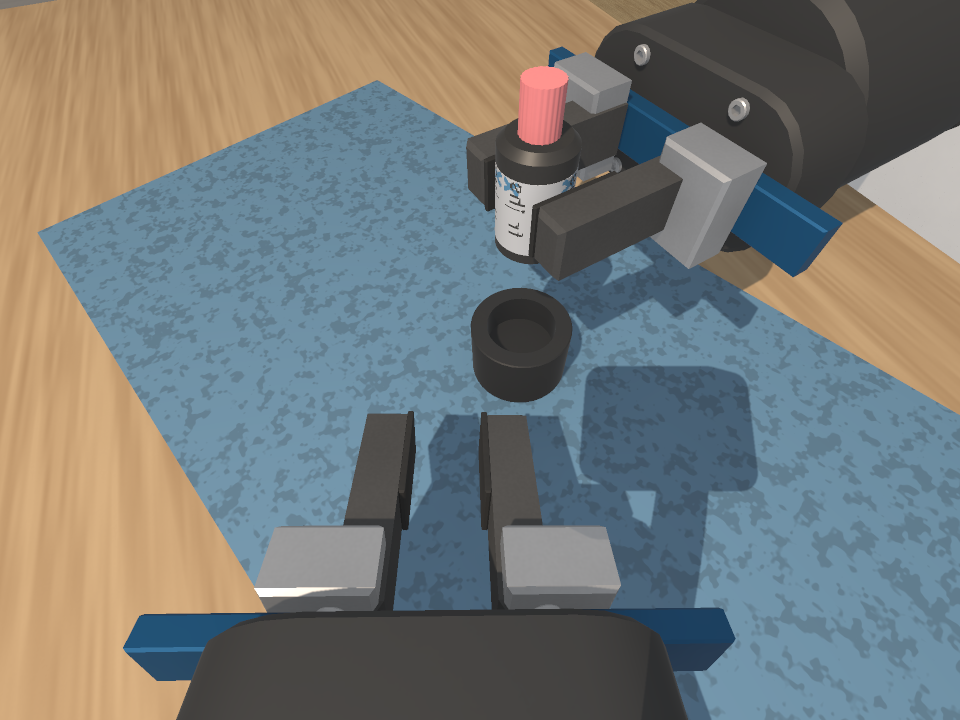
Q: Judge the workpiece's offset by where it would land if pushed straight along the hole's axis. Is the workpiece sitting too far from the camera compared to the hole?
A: Yes

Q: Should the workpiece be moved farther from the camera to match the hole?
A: No
